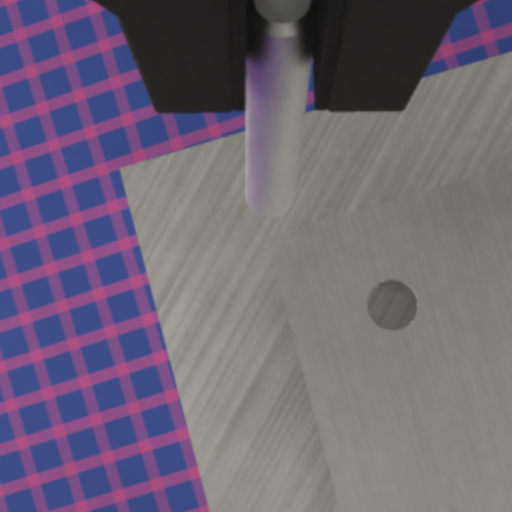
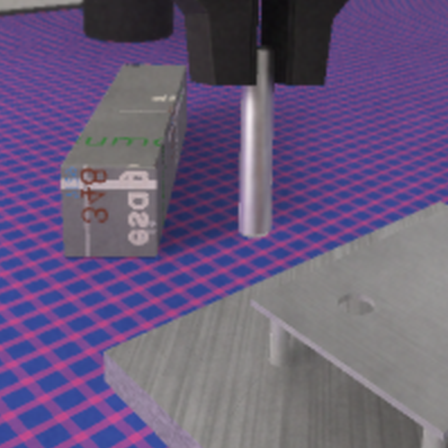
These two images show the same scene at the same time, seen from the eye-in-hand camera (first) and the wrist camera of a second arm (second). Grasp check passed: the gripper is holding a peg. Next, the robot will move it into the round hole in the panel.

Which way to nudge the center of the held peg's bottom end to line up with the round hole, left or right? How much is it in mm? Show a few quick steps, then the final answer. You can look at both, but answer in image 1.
Lower end at (269, 198), round hole at (392, 304)
Gap along the axis ≈ 16.5 mm
Pushed straight in, it lands at (274, 220)
Its miss has a component of 117.8 px left
Scale that way ≈ 5.41 px/mm
Offset = 117.8 / 5.41 = 21.8 mm
So: 21.8 mm right
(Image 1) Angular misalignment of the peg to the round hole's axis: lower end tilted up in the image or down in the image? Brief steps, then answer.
Lower end at (269, 198)
30 mm back along its center line: (276, 92)
If it were straight, that would be at (256, 140)
The difference has a component of 49.5 px up in the image
At about 7.67 px/mm, that's 49.5 / 7.67 = 6.5 mm
Its upper end leans asin(6.5 / 30) = 13° that way, so its lower end points down in the image
So: down
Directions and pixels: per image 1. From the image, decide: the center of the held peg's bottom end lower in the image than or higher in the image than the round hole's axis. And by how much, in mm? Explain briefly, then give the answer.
Lower end at (269, 198), round hole at (392, 304)
Gap along the axis ≈ 16.5 mm
Pushed straight in, it lands at (274, 220)
Its miss has a component of 85.7 px up in the image
Scale that way ≈ 5.36 px/mm
Offset = 85.7 / 5.36 = 16.0 mm
So: 16.0 mm higher
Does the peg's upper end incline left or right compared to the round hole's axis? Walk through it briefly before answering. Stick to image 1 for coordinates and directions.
Lower end at (269, 198)
30 mm back along its center line: (276, 92)
If it were straight, that would be at (256, 140)
The difference has a component of 19.9 px right
At about 7.72 px/mm, that's 19.9 / 7.72 = 2.6 mm
Its upper end leans asin(2.6 / 30) = 5° that way, so its lower end points left
So: right
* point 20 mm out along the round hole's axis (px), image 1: (404, 289)
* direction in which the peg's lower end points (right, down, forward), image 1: [0.00, 0.23, 0.97]
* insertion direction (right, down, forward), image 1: [0.09, 0.02, 1.00]
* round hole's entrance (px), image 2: (356, 303)
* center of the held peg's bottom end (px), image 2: (254, 234)
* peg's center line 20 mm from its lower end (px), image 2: (256, 155)
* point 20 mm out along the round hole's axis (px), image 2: (362, 233)
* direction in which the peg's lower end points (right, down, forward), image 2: [-0.03, 1.00, 0.05]
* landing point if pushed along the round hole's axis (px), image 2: (252, 291)
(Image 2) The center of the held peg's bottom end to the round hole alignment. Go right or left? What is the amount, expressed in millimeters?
26.8 mm right
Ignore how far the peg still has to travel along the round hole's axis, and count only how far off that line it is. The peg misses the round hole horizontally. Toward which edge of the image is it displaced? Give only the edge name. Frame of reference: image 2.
left
